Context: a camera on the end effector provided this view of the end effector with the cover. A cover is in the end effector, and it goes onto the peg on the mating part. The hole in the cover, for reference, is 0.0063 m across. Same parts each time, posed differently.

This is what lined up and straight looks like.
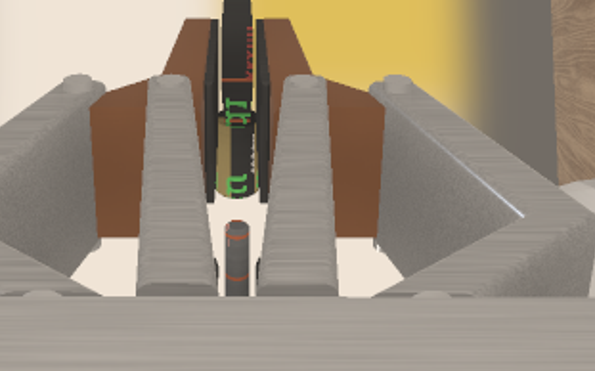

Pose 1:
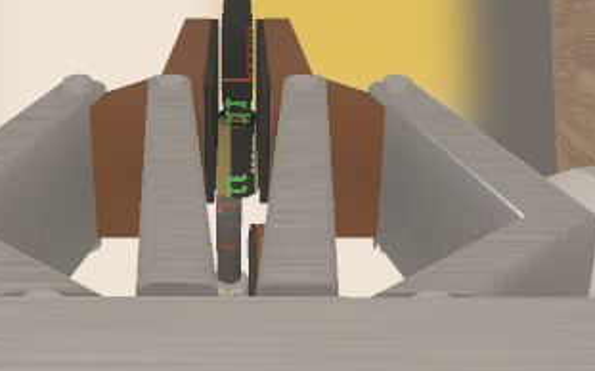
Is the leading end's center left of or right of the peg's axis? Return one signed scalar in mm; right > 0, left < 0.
2
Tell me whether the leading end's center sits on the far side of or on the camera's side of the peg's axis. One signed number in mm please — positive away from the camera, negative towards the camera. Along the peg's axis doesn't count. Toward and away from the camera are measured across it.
-1

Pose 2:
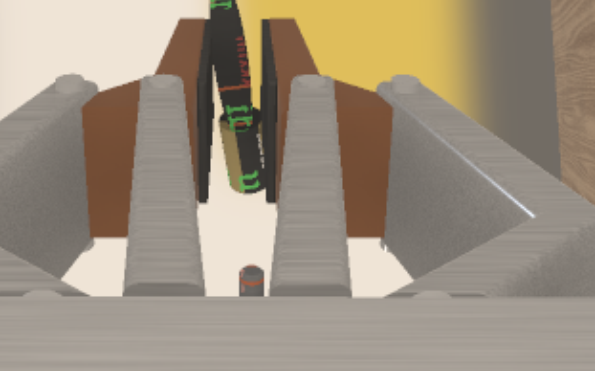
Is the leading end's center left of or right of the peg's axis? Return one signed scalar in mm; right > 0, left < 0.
0
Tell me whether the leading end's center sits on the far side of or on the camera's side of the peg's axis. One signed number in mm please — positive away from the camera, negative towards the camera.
6

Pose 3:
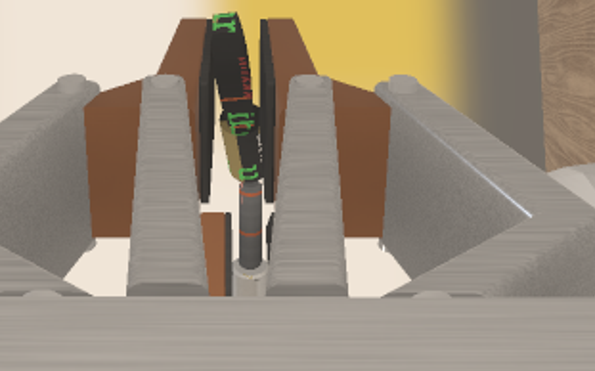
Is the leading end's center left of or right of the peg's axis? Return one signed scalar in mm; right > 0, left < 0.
0
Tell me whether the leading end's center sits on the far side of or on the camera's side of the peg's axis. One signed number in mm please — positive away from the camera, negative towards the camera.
-1

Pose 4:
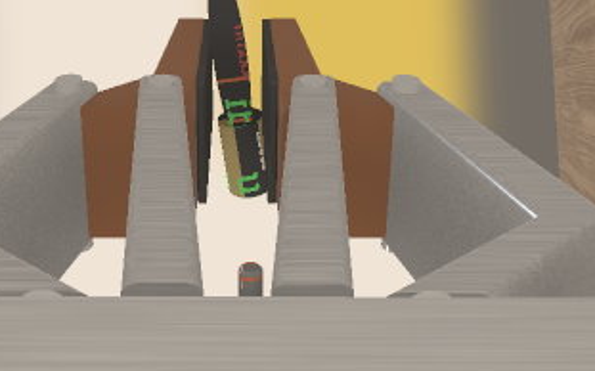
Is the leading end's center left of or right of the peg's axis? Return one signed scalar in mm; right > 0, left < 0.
0
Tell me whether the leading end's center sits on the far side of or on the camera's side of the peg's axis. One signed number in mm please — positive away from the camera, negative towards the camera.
-2

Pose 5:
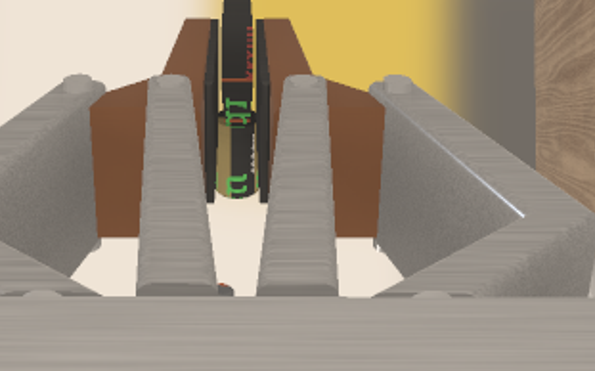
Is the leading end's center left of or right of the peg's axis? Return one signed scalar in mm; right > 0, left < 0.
2
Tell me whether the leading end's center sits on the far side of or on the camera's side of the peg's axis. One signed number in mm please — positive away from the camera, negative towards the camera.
3

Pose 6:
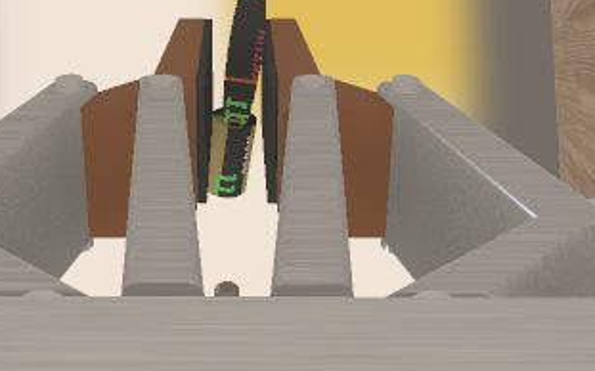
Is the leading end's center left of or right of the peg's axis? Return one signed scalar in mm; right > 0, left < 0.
0
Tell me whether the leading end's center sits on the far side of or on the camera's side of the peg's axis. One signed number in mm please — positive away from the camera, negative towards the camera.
2

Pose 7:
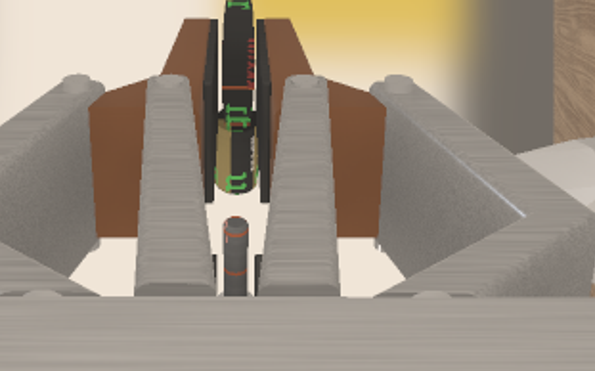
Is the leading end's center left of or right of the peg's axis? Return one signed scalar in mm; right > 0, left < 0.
0
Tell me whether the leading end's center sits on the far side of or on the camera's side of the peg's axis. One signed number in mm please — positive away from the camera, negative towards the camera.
5
